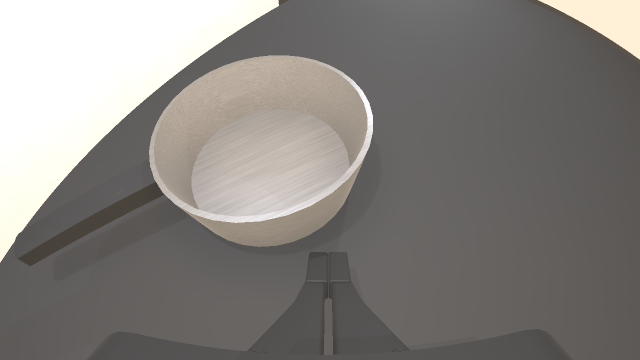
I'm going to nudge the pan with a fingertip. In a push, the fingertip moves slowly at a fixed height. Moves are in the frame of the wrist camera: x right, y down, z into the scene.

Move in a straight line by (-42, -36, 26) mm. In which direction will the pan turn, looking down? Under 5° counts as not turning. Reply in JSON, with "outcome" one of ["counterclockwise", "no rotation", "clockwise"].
{"outcome": "clockwise"}
